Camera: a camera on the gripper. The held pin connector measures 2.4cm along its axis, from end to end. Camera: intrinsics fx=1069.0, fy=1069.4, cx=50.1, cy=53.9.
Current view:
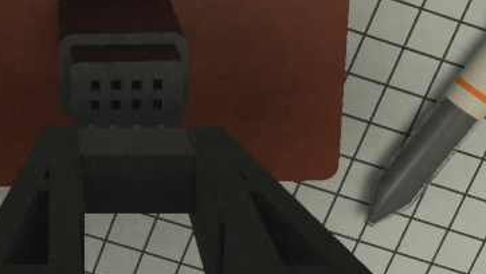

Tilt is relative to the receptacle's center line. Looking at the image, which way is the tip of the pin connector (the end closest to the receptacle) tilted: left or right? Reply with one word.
left
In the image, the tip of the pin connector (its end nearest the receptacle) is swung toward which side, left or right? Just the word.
left
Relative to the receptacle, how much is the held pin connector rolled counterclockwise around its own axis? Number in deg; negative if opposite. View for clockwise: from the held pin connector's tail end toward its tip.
-1.2
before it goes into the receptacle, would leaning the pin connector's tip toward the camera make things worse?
no
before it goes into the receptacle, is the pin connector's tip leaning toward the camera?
no
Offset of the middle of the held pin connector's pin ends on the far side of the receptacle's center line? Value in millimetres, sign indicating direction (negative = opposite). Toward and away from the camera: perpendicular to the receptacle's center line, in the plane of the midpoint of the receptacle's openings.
+0.4
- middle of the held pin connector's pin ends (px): [125, 139]
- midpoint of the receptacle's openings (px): [126, 95]
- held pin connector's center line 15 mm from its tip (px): [133, 165]
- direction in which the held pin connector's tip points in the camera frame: [0.00, -0.16, 0.99]
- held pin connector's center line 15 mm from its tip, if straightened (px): [132, 180]
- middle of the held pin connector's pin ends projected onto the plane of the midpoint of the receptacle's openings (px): [118, 98]
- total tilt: 8.3°
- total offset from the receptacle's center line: 1.5 mm
